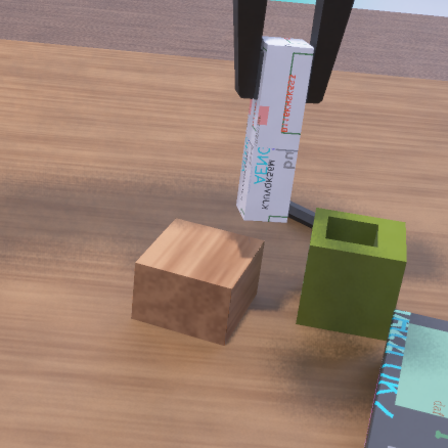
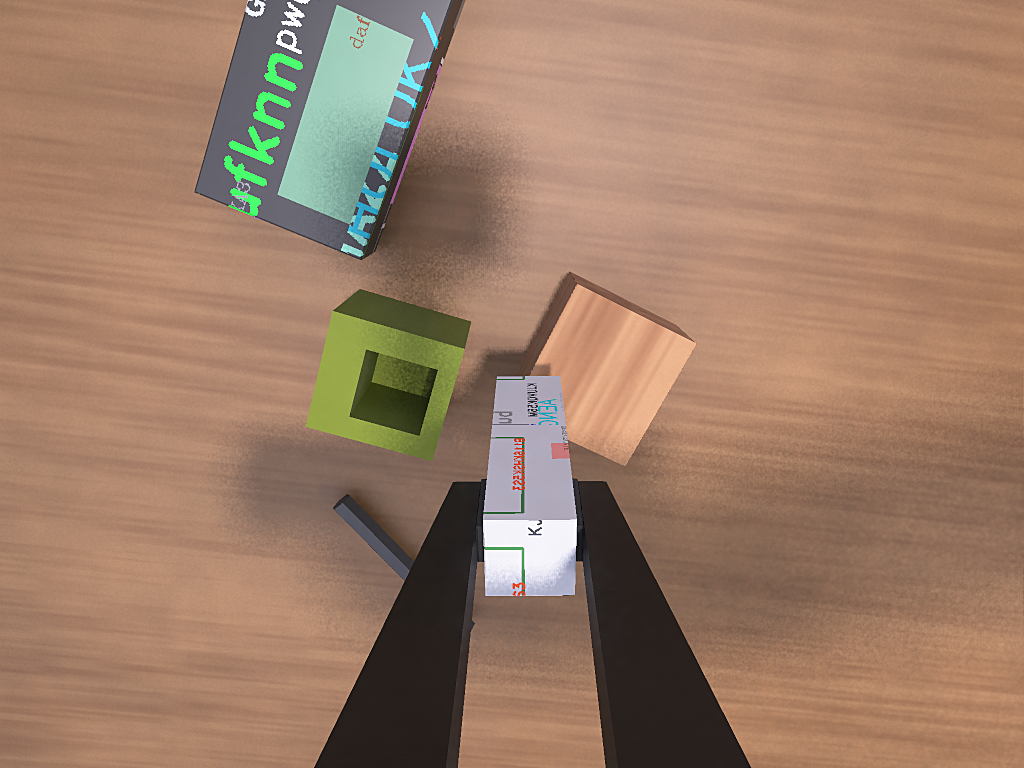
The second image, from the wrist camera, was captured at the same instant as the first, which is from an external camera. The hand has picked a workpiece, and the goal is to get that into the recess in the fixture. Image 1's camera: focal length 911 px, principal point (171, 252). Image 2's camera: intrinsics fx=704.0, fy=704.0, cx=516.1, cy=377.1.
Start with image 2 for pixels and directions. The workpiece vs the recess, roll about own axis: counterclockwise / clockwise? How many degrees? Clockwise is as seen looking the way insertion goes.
17° counterclockwise

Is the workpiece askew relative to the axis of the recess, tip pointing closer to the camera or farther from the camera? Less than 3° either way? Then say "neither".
Closer

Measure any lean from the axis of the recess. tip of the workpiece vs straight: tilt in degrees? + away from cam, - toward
-7°

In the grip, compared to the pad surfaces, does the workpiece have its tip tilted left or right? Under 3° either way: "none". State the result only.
none

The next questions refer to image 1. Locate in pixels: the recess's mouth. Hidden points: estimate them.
(352, 231)

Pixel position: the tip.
(260, 214)

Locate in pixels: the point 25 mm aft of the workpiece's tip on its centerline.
(269, 158)

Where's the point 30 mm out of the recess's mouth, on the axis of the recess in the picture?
(365, 168)

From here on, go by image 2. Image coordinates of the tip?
(528, 404)

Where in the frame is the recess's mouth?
(393, 393)

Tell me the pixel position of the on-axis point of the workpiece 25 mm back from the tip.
(529, 444)

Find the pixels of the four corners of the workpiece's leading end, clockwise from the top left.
(496, 376), (560, 375), (559, 432), (498, 432)

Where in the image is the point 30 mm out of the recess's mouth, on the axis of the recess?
(375, 428)

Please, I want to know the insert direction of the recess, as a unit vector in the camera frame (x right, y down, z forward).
[-0.01, -0.28, 0.96]

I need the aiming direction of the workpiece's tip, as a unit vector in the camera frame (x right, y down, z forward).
[0.01, -0.39, 0.92]

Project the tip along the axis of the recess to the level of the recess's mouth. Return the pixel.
(528, 398)

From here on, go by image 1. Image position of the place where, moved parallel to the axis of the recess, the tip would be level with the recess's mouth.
(259, 226)
